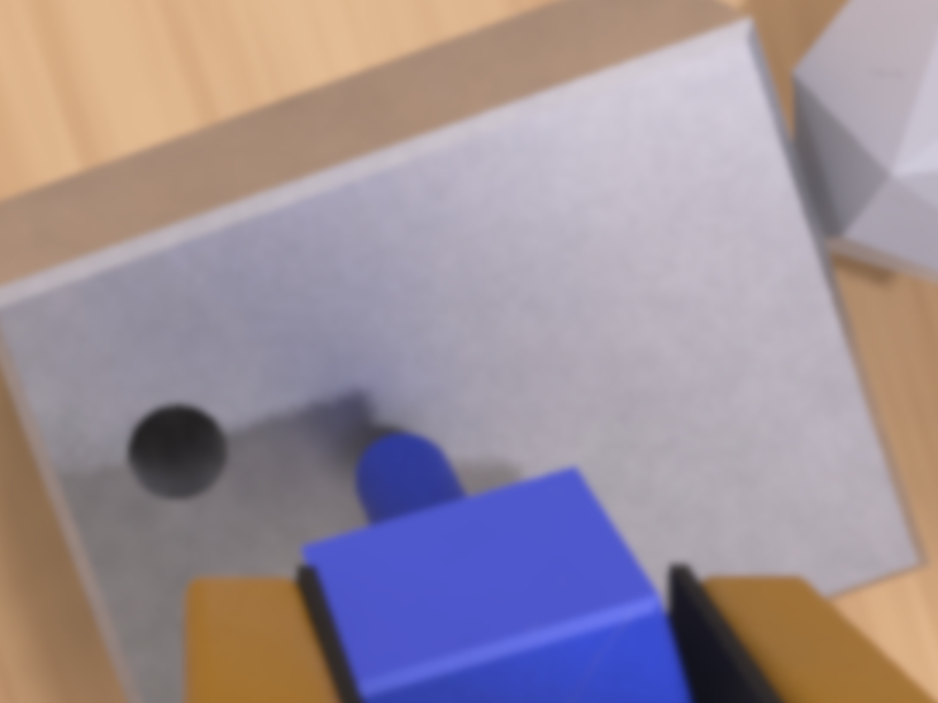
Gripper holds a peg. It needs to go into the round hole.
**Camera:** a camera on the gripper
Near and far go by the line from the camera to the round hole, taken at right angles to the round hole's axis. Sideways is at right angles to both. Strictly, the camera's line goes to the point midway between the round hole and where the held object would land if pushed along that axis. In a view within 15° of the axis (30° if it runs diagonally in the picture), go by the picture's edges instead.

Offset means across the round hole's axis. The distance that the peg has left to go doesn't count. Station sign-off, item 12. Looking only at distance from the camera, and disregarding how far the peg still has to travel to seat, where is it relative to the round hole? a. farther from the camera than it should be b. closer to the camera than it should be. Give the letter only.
a

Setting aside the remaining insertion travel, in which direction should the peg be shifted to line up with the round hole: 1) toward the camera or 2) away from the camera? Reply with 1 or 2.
1

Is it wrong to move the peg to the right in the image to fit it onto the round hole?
Yes
